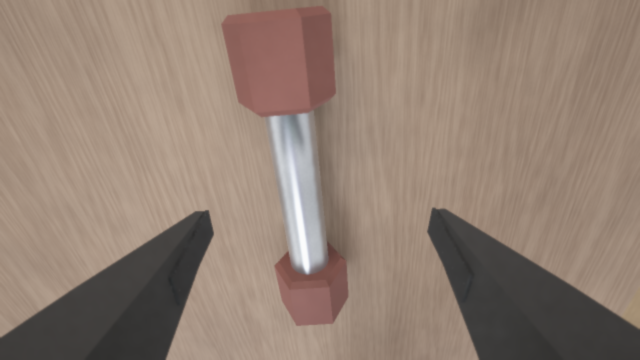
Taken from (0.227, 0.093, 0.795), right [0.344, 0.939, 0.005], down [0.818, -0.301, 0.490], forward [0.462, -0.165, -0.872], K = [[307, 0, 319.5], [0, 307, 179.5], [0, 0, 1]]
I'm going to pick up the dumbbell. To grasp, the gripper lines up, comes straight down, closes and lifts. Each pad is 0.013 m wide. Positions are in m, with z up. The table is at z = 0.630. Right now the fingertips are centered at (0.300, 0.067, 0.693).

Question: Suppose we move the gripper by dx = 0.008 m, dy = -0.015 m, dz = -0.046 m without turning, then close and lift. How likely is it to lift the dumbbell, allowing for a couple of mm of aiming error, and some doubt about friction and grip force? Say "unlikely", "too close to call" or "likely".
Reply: likely

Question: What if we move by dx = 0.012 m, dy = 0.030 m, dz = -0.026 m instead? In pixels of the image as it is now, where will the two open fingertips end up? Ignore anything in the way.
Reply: (294, 190) and (478, 188)

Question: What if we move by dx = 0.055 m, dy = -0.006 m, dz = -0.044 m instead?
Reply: (268, 248) and (412, 246)

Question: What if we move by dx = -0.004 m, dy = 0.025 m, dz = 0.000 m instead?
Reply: (262, 195) and (490, 193)

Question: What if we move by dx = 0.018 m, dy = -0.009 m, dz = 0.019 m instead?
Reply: (199, 293) and (430, 290)

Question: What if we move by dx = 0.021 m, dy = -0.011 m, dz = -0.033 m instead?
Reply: (232, 219) and (397, 218)

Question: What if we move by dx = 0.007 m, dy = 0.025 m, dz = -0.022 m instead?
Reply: (280, 190) and (471, 188)

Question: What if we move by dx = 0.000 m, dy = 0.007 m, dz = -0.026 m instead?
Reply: (240, 185) and (425, 183)

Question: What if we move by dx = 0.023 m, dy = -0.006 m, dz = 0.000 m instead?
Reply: (227, 264) and (426, 262)
